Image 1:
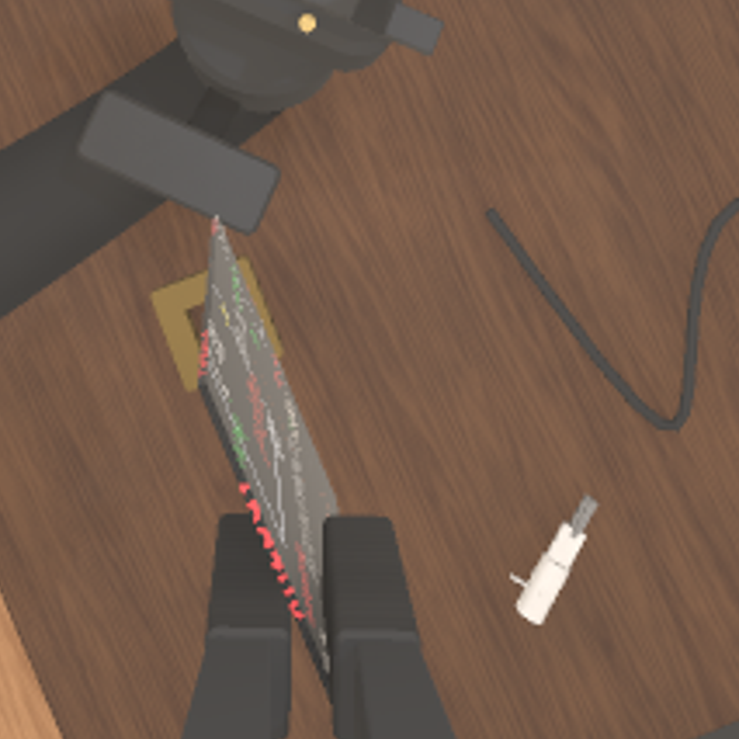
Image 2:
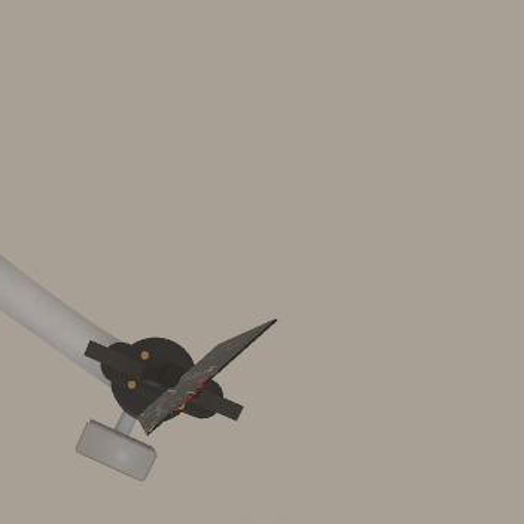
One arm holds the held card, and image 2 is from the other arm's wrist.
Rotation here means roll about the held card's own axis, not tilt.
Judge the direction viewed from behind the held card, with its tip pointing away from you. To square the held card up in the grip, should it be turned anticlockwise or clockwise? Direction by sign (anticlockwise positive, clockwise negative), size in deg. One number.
-24
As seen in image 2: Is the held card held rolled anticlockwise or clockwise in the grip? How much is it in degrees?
clockwise, 24 deg
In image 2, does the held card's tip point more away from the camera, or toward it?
toward
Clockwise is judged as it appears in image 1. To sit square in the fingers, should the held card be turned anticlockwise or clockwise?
clockwise
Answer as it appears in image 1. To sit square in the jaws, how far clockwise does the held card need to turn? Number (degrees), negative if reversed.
24
